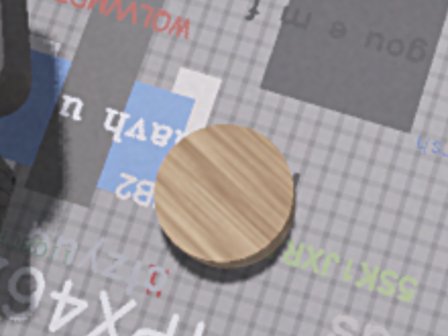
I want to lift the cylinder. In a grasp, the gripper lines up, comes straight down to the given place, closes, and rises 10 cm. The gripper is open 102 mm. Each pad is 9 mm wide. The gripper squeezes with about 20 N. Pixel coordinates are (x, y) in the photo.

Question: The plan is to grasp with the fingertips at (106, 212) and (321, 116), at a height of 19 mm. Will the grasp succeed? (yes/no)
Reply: yes
